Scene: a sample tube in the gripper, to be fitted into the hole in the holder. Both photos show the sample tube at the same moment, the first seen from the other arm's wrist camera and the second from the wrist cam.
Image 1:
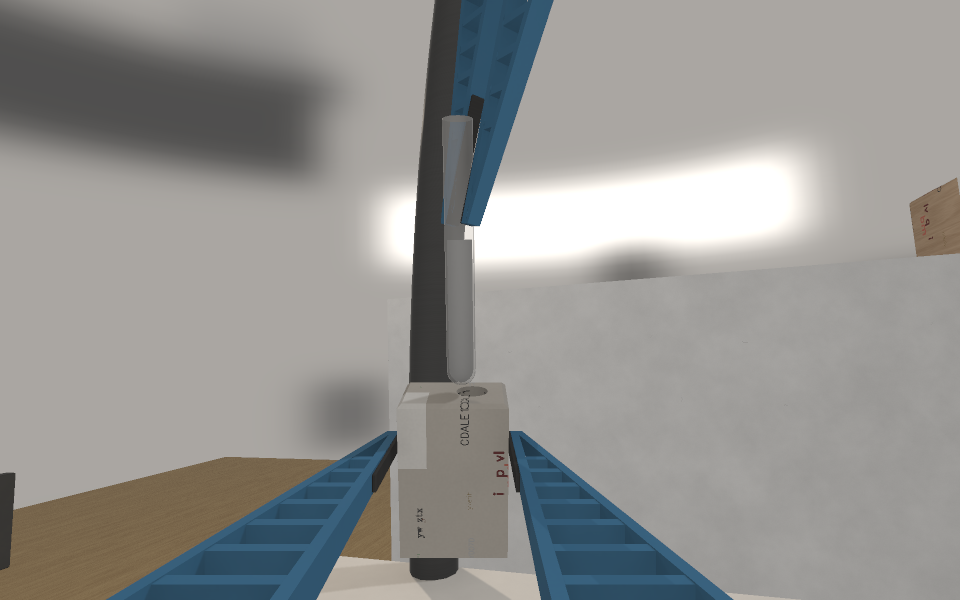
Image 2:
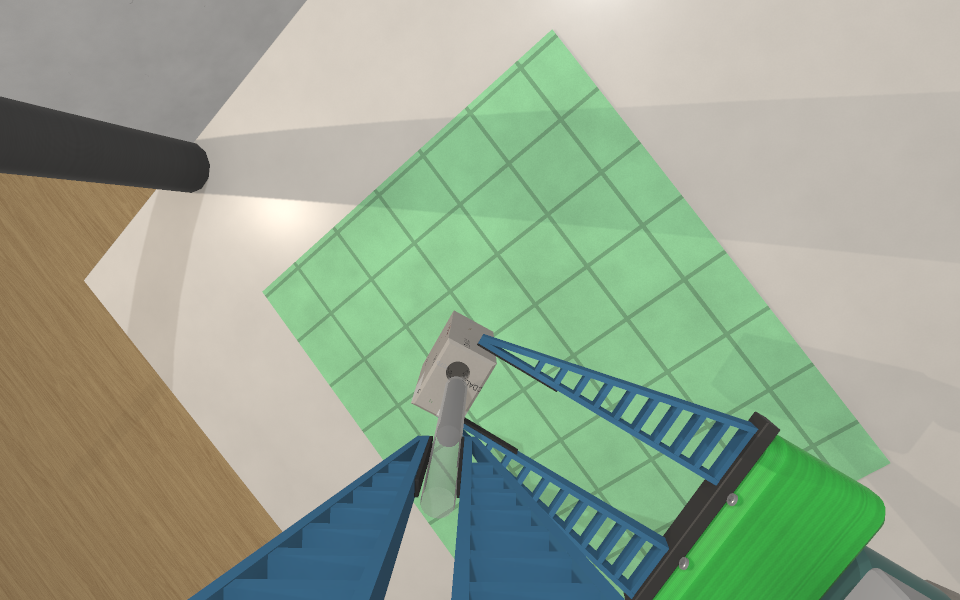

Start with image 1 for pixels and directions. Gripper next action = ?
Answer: Move the sample tube 3 mm to the right and 1 mm away from the viewer. Then slide it straight in.
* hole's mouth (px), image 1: (472, 391)
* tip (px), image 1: (461, 384)
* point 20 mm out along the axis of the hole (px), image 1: (472, 327)
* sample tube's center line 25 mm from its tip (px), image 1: (460, 302)
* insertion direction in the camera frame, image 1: [0.00, 0.99, 0.15]
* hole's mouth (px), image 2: (457, 372)
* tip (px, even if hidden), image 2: (456, 383)
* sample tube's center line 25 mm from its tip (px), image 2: (452, 410)
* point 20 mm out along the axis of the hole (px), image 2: (455, 392)
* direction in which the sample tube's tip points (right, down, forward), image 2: [0.02, -0.22, 0.98]
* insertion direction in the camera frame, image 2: [-0.01, -0.22, 0.98]
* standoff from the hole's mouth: 3 mm
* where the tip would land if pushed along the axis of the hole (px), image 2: (457, 381)
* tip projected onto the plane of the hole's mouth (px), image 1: (461, 392)
